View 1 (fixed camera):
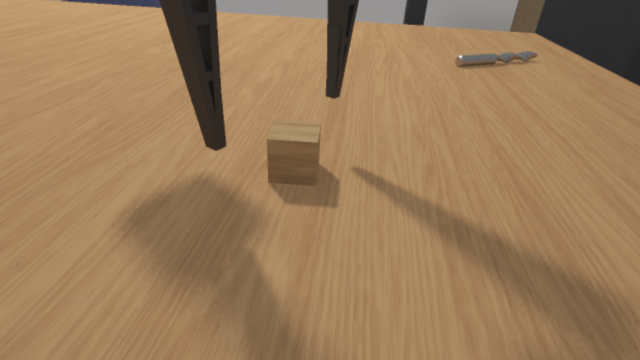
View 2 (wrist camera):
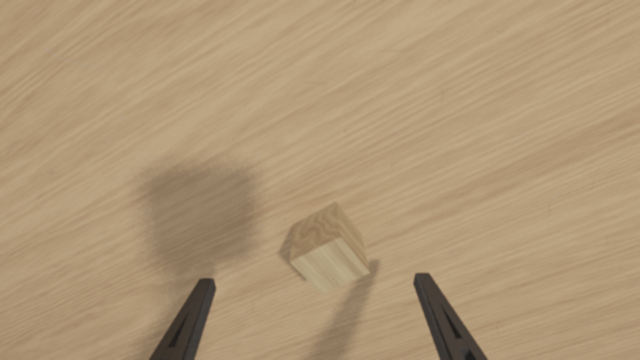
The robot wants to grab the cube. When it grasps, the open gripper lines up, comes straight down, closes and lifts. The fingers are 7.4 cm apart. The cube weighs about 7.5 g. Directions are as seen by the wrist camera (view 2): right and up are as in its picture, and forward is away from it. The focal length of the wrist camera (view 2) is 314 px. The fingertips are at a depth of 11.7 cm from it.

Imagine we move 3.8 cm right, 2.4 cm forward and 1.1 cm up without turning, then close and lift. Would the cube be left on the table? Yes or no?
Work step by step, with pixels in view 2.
Open fingertips: (317, 240) and (481, 237)
Their height above the table: 0.6 cm
Way in: a finger hits the cube at (316, 274).
Answer: Yes

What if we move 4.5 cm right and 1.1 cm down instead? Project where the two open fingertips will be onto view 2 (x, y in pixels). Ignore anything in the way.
(336, 312) and (533, 307)
